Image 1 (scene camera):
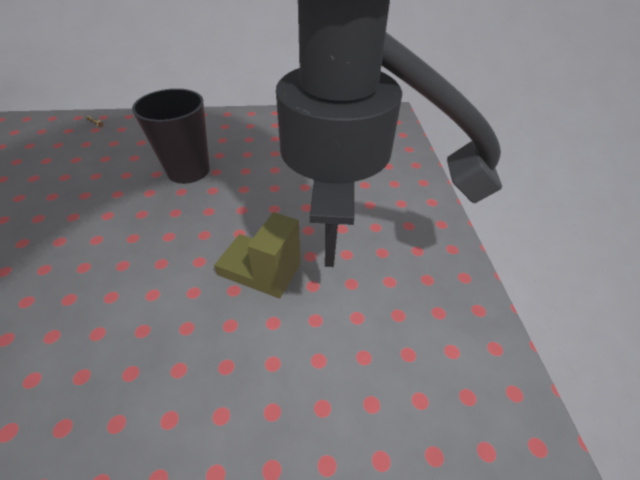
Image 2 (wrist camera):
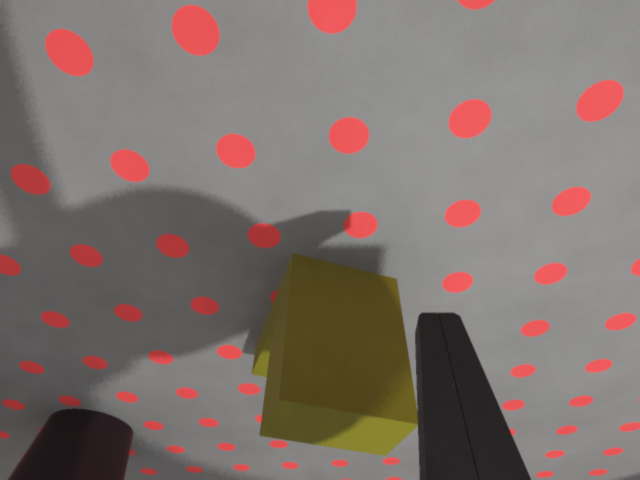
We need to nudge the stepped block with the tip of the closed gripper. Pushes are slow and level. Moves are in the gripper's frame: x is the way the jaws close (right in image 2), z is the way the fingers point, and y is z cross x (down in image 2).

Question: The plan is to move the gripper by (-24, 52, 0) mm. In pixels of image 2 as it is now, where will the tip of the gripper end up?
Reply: (343, 412)

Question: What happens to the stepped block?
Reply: It slides along with almost no turn.
